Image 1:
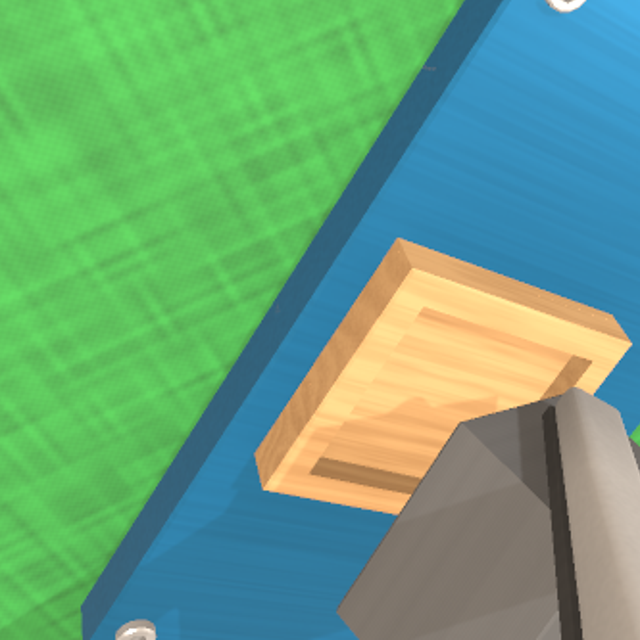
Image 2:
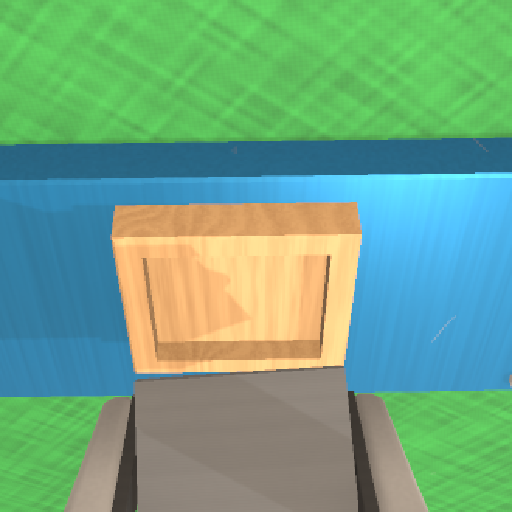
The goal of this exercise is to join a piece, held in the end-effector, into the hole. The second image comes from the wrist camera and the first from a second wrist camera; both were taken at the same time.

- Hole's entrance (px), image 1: x=454, y=416
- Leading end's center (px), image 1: x=462, y=492
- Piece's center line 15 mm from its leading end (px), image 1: x=550, y=580
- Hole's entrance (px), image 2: x=237, y=311
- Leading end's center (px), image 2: x=238, y=376
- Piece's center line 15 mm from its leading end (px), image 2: x=245, y=482
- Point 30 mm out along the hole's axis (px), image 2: x=239, y=486
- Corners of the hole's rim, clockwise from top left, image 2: x=142, y=257, x=331, y=255, x=320, y=358, x=156, y=361
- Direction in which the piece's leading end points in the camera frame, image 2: [-0.06, -0.95, 0.31]
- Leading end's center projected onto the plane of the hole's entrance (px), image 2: x=238, y=295
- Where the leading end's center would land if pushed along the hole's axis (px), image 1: x=427, y=408

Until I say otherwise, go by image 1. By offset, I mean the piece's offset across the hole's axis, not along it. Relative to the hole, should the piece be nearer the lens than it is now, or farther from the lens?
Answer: Farther

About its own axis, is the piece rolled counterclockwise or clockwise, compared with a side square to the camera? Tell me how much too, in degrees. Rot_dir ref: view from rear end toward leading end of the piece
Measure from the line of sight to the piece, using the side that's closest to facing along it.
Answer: Counterclockwise, 30.6°

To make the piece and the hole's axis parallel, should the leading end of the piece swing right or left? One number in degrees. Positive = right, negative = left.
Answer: 20.3

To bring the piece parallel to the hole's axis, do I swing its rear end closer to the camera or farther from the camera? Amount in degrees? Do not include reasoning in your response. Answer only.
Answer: Closer, 20.8°

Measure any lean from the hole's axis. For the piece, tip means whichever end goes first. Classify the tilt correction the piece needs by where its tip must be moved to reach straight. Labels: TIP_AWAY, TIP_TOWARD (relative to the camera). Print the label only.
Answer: TIP_AWAY

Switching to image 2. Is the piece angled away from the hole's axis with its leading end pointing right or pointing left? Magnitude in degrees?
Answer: Left, 3.1°

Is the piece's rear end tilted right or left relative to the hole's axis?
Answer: Right
